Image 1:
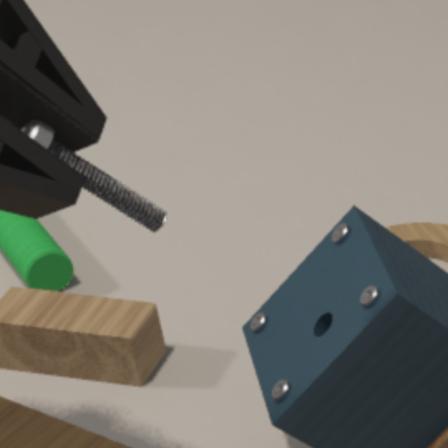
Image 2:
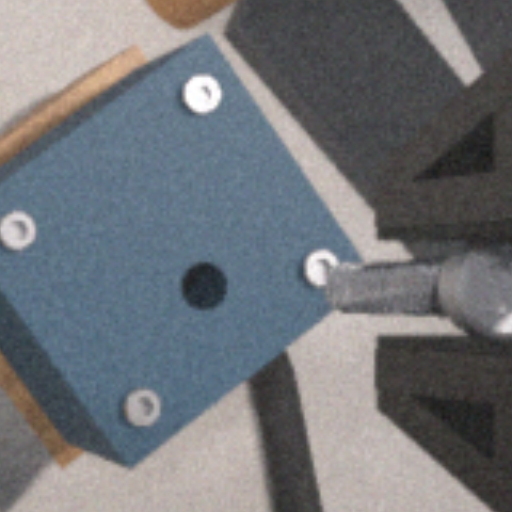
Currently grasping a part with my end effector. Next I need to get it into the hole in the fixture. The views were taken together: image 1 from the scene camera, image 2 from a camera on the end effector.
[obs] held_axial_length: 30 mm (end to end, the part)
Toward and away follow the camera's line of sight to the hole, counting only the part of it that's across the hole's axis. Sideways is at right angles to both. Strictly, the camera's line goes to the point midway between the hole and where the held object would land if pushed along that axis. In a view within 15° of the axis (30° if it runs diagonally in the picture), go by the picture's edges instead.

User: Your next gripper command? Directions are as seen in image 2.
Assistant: It's lined up and straight, so slide it straight in.
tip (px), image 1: (160, 222)
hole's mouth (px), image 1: (323, 324)
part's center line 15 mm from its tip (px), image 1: (95, 181)
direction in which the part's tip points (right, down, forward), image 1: [0.68, 0.44, 0.59]
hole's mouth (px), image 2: (204, 286)
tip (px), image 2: (346, 287)
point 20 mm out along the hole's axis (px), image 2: (262, 286)
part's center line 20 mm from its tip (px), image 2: (444, 287)
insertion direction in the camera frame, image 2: [-0.21, 0.00, 0.98]
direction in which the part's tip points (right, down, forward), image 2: [-0.21, 0.00, 0.98]
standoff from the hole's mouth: 42.8 mm
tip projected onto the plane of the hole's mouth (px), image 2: (204, 288)
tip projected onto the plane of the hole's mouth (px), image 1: (322, 325)
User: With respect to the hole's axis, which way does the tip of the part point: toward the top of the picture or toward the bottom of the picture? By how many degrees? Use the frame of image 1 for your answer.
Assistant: 0°
